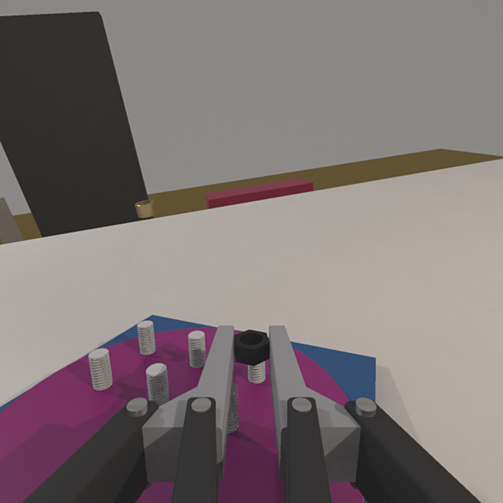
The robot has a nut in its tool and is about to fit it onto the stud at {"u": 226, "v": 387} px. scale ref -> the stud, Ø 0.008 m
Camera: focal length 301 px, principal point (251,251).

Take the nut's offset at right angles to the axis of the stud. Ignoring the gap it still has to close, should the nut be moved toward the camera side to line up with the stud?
Yes
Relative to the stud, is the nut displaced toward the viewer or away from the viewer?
Away from the viewer
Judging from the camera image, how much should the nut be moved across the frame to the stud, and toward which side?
9.4 mm toward the left
